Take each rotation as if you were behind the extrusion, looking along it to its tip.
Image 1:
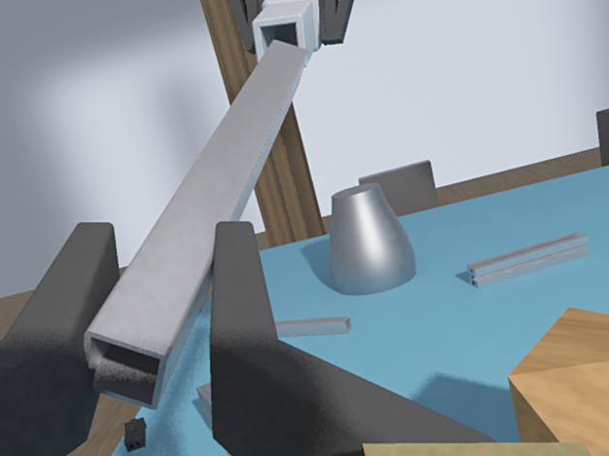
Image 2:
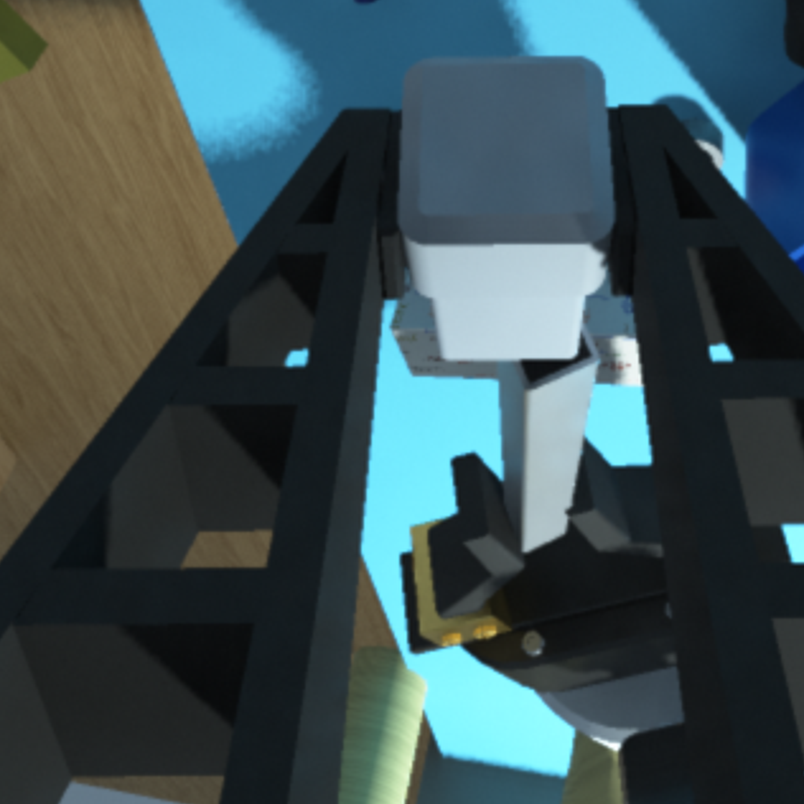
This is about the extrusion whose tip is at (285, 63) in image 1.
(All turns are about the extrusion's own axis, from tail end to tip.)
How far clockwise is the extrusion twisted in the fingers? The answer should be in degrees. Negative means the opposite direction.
13
